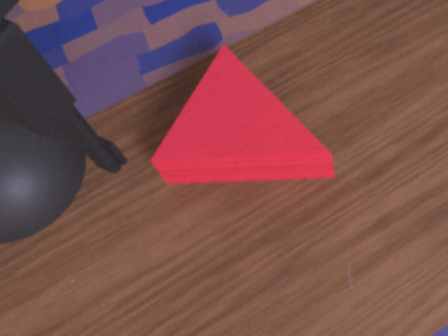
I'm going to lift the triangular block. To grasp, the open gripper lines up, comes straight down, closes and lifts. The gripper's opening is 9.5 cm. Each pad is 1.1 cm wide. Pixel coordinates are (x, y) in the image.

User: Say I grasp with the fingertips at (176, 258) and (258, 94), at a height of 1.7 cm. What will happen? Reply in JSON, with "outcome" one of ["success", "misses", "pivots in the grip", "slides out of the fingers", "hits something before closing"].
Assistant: {"outcome": "hits something before closing"}
